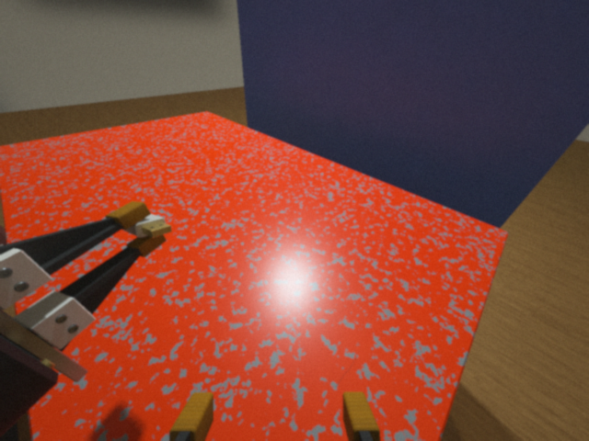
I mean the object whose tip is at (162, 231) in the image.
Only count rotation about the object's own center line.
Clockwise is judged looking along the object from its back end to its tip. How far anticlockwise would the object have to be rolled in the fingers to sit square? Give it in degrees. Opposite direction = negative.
-17

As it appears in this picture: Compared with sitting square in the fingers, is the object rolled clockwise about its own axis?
yes

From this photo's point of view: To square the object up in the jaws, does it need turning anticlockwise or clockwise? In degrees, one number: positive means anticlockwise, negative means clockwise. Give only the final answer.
+17
